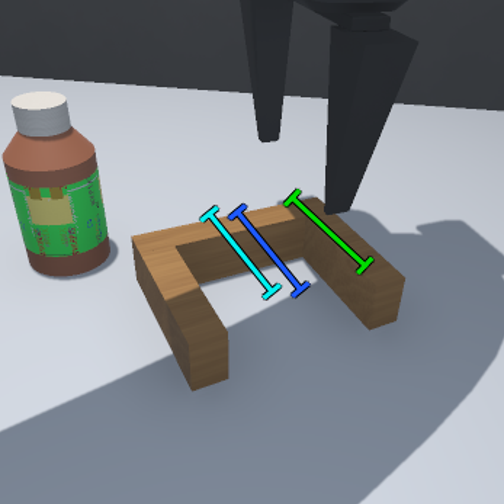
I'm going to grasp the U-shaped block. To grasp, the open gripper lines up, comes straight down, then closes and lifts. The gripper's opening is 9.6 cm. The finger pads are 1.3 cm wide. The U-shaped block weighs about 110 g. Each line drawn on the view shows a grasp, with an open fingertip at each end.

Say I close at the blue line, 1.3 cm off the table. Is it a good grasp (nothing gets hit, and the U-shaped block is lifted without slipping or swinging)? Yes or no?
Yes
